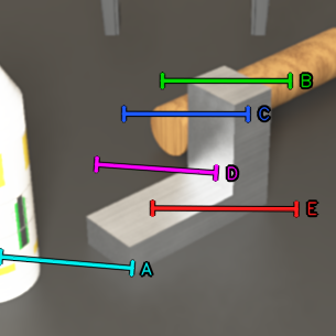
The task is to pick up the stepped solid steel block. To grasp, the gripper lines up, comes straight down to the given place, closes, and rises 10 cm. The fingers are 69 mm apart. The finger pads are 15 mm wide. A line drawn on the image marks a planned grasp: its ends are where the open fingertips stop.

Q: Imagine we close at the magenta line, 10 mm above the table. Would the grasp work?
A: No.
